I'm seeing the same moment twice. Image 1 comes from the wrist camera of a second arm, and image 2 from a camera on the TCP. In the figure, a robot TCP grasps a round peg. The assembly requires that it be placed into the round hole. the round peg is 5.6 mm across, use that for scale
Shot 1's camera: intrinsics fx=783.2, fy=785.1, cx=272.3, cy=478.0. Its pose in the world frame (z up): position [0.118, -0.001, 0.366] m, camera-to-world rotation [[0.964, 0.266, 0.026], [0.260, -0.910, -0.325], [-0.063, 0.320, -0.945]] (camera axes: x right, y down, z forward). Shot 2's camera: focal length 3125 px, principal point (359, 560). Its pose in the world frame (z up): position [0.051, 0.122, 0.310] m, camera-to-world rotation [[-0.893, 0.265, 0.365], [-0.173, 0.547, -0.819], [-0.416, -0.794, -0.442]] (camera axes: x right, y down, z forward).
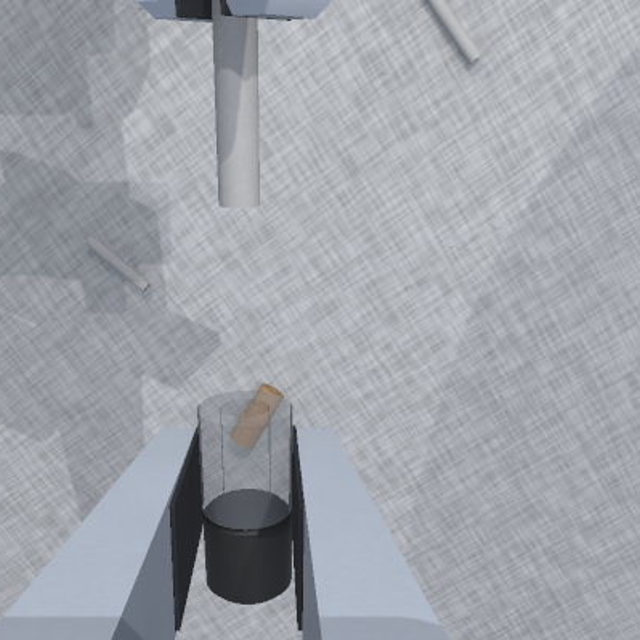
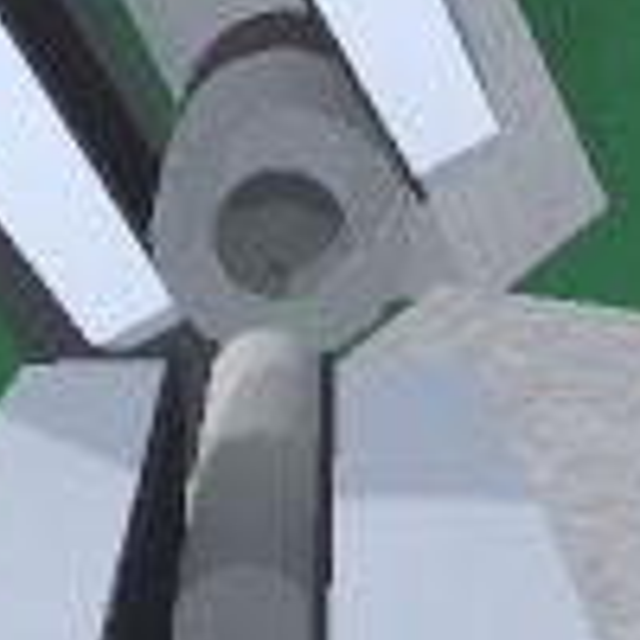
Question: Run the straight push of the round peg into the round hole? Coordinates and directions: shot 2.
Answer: Yes. It's lined up and straight, so guide it straight in.
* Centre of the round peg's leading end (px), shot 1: (239, 205)
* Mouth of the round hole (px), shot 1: (245, 407)
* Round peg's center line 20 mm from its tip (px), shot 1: (235, 36)
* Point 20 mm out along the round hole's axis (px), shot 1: (241, 276)
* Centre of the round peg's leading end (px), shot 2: (269, 385)
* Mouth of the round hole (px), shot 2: (280, 234)
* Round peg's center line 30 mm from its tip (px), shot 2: (248, 608)
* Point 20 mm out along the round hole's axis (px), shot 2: (271, 330)
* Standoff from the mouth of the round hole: 0.0296 m
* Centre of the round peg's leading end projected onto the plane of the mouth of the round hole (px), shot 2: (283, 234)
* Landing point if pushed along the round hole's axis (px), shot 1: (244, 407)
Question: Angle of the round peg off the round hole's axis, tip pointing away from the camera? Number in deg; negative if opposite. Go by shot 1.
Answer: 0
